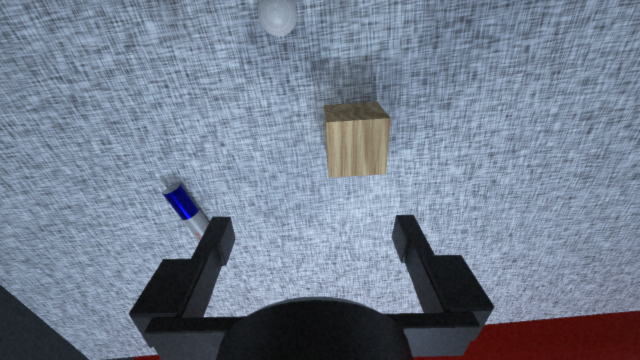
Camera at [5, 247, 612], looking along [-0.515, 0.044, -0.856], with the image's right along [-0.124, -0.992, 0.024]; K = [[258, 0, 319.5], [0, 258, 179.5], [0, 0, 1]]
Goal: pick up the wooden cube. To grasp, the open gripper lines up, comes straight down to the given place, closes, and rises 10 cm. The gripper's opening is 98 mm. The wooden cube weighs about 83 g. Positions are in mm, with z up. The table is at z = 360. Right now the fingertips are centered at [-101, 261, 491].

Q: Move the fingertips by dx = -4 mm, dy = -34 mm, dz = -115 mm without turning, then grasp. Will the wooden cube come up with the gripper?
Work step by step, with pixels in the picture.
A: Open fingertips: [299, 148] and [397, 148]
Their height above the table: 16 mm
Way in: clear.
The fingers overlap it by 36 mm from their tips.
Width at the pads: 51 mm
Once gripped, the pads press on it head-on.
Weight: about 83 g
Center of mass: [353, 138], 15 mm horizontally from the middle of where it's gripped
The pads can hold that.
Answer: Yes

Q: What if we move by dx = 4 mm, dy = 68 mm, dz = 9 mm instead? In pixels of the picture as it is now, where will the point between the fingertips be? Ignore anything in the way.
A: [199, 244]

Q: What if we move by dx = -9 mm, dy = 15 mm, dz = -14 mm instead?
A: [293, 225]
